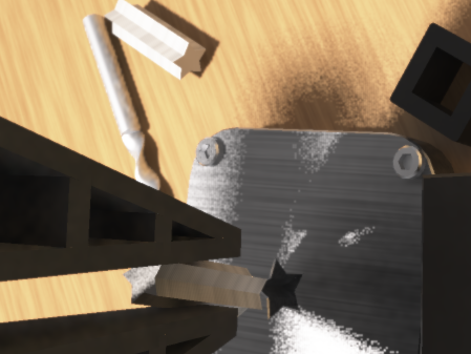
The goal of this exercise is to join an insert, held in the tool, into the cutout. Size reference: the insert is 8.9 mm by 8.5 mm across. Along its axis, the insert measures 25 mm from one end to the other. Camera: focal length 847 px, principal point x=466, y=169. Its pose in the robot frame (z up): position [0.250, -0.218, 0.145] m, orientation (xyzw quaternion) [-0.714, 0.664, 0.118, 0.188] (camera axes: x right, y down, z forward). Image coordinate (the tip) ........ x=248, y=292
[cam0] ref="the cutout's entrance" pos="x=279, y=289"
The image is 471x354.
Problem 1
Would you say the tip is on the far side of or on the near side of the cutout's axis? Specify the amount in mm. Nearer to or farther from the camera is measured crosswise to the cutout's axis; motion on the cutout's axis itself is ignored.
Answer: Far side, 0.2 mm
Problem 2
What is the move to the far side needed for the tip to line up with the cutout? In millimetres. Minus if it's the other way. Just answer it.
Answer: -0.2
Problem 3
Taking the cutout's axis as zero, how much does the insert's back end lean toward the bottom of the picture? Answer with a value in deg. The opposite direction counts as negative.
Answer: -7
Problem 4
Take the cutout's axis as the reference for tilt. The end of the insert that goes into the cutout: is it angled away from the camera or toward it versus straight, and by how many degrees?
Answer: Toward the camera, 2°
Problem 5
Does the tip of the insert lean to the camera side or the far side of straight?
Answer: It leans to the camera side, by 2°.
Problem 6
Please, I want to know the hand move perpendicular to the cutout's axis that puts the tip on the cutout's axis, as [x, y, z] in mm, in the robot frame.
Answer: [0.5, -0.2, 0.0]
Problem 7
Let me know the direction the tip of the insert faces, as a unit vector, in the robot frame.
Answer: [-0.12, -0.05, -0.99]
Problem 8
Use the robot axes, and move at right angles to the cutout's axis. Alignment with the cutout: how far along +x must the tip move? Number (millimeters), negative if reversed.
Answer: 0.5
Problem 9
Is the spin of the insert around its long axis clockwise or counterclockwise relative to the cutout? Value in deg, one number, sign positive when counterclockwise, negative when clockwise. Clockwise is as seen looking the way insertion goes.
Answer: 2
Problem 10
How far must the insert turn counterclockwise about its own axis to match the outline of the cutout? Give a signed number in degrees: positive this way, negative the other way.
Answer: -2
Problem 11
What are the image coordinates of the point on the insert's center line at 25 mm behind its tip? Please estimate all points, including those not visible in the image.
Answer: x=143, y=276
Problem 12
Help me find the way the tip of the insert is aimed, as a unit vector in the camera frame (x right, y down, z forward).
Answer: [0.45, 0.23, 0.87]
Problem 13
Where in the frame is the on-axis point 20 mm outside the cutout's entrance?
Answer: x=208, y=291
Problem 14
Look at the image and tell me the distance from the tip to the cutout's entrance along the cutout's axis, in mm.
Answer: 9.0 mm
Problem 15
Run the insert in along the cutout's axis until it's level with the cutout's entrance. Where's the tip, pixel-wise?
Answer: x=278, y=291
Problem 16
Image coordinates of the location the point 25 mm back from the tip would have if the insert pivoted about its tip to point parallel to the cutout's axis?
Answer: x=145, y=295
